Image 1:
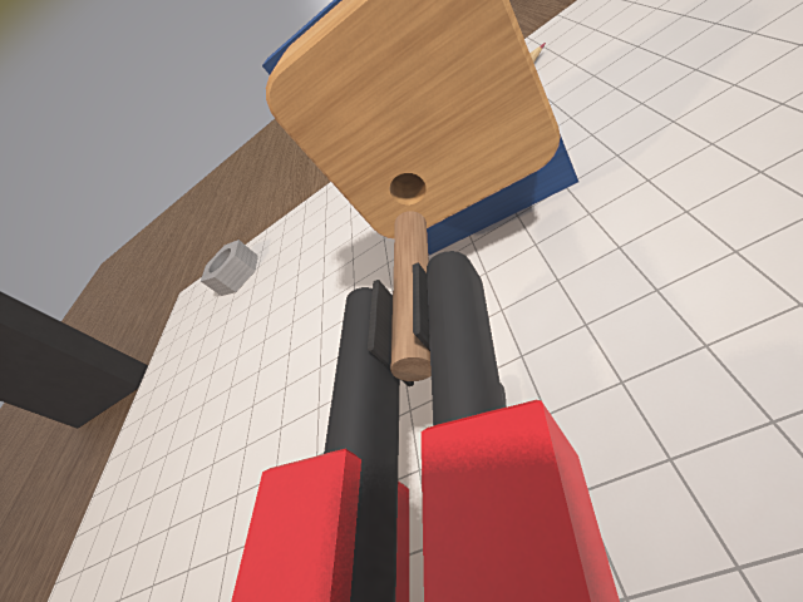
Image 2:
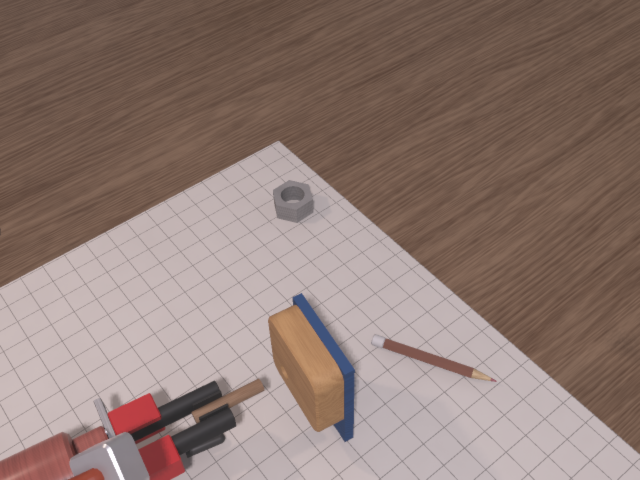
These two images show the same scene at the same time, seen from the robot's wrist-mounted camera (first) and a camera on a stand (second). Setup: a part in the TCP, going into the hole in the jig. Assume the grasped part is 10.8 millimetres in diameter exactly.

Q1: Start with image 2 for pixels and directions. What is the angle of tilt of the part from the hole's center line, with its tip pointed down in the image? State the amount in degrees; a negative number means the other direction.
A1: 0
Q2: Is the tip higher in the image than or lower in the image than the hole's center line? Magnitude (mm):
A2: 0.9 mm lower
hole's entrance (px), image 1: (407, 189)
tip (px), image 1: (410, 224)
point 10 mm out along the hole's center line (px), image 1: (407, 204)
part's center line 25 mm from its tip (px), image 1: (411, 275)
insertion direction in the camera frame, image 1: [0.00, -0.73, 0.68]
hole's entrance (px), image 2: (284, 372)
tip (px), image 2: (261, 384)
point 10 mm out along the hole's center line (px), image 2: (273, 377)
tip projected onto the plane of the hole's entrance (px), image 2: (284, 373)
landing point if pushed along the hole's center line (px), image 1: (410, 190)
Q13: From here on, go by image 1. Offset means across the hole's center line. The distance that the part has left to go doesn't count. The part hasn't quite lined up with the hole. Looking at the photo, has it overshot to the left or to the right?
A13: It has overshot to the right.
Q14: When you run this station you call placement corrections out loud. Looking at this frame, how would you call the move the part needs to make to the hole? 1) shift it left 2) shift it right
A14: 1
